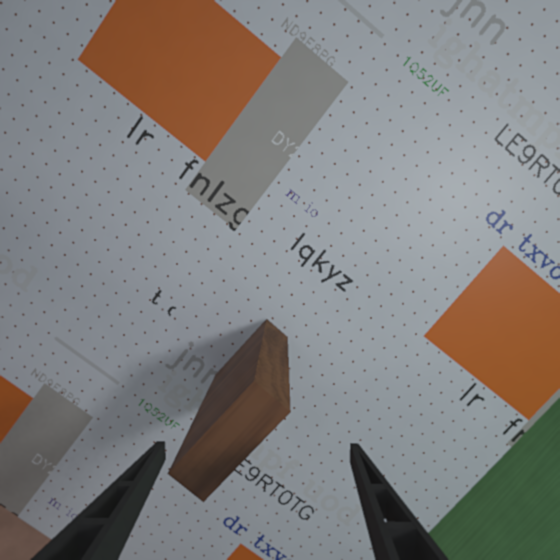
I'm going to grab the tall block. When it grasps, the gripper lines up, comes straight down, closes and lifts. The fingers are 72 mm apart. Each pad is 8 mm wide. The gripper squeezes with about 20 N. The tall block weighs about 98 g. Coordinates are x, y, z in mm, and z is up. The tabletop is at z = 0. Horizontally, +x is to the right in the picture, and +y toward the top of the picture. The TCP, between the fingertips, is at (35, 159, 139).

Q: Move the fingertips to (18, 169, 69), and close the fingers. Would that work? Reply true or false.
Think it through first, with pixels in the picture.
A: Open fingertips: (177, 359) and (299, 360)
Their height above the table: 69 mm
Way in: clear.
The fingers overlap it by 45 mm from their tips.
They meet a corner or a slope.
That's too steep for friction to hold.
Answer: false
